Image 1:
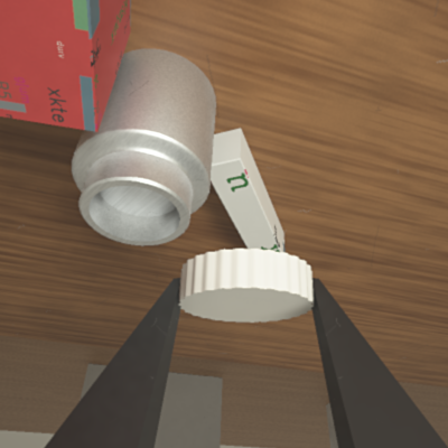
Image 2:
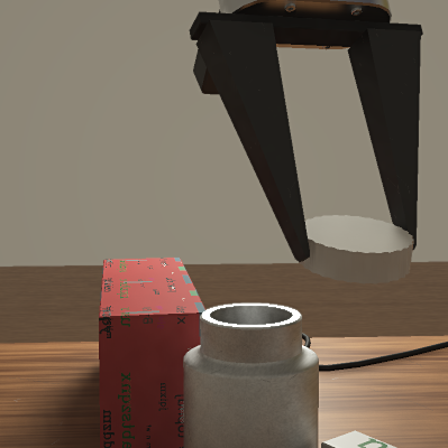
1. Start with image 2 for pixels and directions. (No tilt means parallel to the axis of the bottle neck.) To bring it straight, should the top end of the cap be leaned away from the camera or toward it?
Lean it 10.9 degrees away from the camera.
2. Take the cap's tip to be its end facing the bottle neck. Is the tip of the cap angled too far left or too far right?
Too far left
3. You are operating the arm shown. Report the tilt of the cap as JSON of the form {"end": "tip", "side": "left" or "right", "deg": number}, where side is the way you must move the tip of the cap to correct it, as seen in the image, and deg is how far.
{"end": "tip", "side": "right", "deg": 4.7}
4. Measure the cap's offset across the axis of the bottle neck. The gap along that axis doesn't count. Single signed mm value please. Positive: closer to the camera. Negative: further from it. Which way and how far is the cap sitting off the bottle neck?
-12
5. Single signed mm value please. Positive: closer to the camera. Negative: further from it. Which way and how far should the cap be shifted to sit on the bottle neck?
12
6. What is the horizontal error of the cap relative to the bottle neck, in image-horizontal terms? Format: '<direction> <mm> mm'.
right 43 mm
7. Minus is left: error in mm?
43 mm
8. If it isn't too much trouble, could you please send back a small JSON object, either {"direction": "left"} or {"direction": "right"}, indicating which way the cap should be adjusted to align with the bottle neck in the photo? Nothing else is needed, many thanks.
{"direction": "left"}
